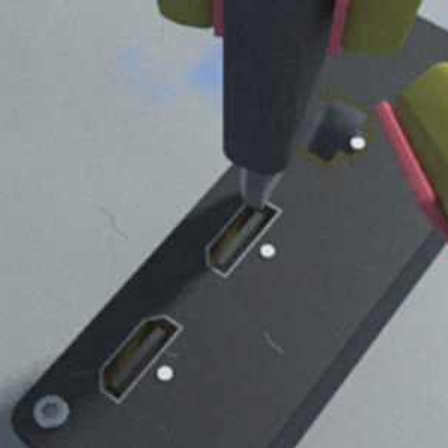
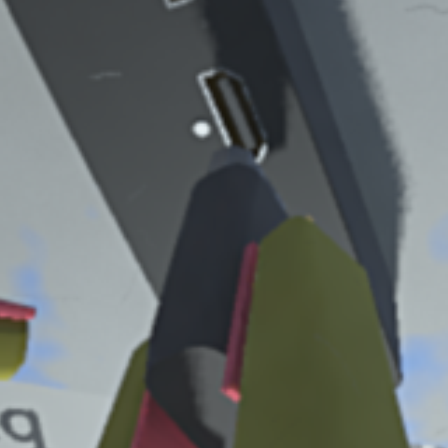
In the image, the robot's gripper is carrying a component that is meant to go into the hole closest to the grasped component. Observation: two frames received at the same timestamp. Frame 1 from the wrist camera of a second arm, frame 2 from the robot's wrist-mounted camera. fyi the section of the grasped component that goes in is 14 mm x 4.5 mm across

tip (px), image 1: [268, 170]
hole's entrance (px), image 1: [239, 234]
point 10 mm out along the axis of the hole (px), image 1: [241, 195]
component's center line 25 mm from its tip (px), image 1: [280, 35]
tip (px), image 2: [254, 185]
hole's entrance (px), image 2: [236, 116]
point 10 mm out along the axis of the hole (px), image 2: [228, 147]
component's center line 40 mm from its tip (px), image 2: [220, 379]
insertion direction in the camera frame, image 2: [0.00, -0.63, 0.77]
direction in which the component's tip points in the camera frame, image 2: [0.00, -0.63, 0.77]
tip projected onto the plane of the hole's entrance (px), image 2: [258, 161]
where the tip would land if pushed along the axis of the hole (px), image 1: [265, 200]

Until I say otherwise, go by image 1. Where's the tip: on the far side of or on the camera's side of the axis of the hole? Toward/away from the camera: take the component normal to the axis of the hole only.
far side

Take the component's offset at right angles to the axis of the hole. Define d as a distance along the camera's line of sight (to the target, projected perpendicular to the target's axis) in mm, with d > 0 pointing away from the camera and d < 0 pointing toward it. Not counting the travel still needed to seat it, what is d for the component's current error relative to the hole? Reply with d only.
7

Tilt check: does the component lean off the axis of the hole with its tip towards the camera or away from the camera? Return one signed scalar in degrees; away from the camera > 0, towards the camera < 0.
0

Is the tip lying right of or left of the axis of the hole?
right

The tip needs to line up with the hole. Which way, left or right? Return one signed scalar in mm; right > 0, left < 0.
-4

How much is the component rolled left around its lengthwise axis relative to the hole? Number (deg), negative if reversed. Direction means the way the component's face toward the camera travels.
-10

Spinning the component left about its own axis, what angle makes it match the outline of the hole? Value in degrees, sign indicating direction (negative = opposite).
+10
